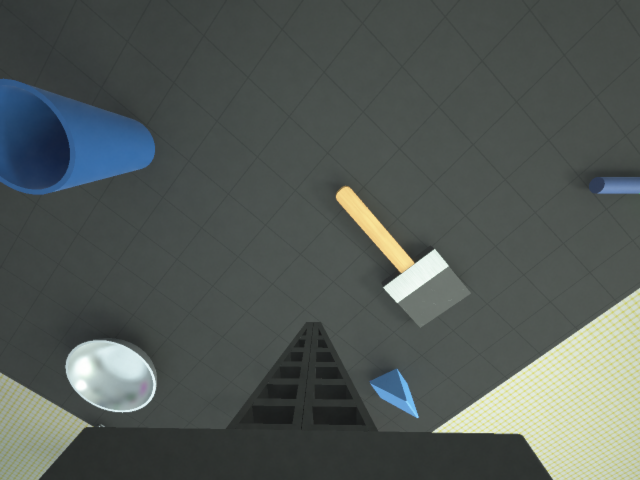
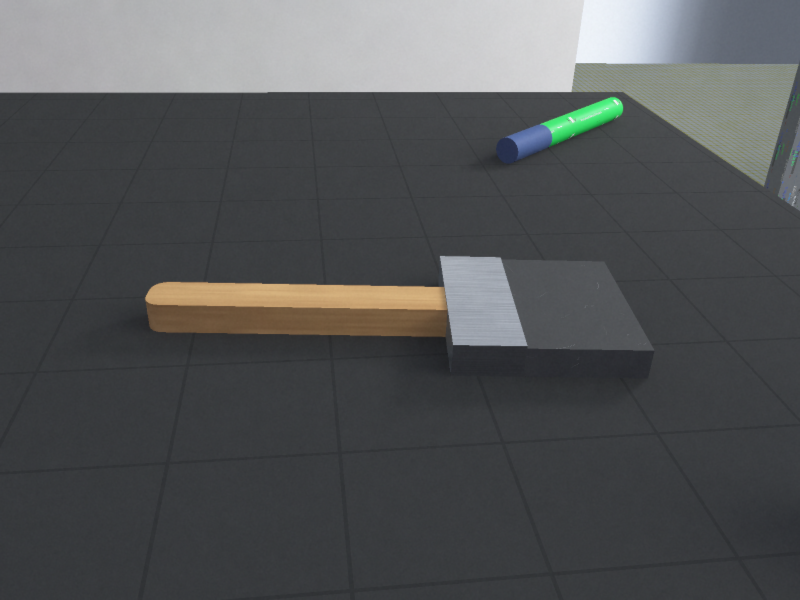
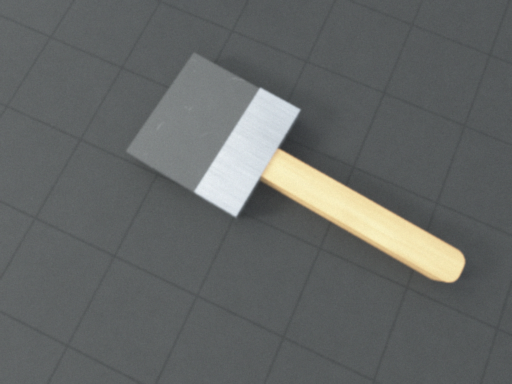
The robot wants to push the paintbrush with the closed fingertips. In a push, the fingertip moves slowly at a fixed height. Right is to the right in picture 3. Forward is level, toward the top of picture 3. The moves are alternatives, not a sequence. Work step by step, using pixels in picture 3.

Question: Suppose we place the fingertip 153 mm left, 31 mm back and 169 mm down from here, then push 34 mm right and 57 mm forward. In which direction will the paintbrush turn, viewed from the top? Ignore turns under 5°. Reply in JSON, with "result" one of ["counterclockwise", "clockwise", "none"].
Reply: Center of mass: [261, 160]
Path: [175, 230] to [238, 130]
Looking along the push, its line passes 21 mm left of the center of mass.
Pushing on the left turns it clockwise.
Answer: {"result": "clockwise"}

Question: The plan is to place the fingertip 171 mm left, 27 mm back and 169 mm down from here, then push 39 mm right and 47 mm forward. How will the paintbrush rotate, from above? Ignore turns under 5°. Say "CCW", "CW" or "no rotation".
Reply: Center of mass: [261, 160]
Path: [142, 223] to [216, 141]
Looking along the push, its line passes 28 mm left of the center of mass.
Pushing on the left turns it clockwise.
Answer: CW

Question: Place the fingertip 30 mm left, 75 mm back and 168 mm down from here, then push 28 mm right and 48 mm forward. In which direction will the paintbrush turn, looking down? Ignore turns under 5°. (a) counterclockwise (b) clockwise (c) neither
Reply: Center of mass: [261, 160]
Path: [408, 316] to [453, 223]
Looking along the push, its line passes 108 mm right of the center of mass.
Pushing on the right turns it counterclockwise.
Answer: a

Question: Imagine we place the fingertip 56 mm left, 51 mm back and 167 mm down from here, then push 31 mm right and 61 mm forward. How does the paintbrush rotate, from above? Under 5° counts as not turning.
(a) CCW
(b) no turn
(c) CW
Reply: Center of mass: [261, 160]
Path: [356, 267] to [405, 156]
Looking along the push, its line passes 71 mm right of the center of mass.
Pushing on the right turns it counterclockwise.
Answer: a

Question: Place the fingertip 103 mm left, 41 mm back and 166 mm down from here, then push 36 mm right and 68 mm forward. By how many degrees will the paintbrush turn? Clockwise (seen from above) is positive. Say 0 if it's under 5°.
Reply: Center of mass: [261, 160]
Path: [267, 249] to [329, 127]
Looking along the push, its line passes 25 mm right of the center of mass.
Pushing on the right turns it counterclockwise.
Answer: -35
